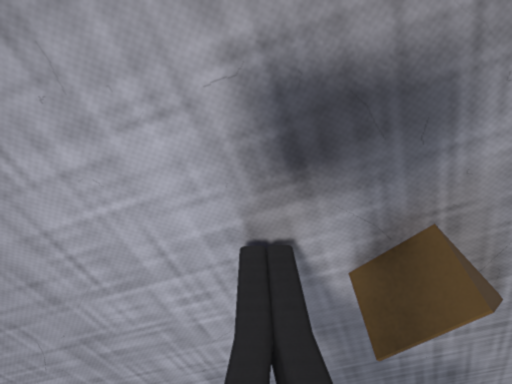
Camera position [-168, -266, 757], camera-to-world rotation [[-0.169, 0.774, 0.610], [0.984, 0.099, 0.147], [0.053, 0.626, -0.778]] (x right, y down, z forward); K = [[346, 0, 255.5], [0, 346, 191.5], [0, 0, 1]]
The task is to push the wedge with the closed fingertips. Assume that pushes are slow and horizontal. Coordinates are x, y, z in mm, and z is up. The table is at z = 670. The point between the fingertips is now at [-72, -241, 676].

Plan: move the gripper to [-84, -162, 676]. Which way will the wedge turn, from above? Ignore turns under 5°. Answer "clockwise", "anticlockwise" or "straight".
clockwise
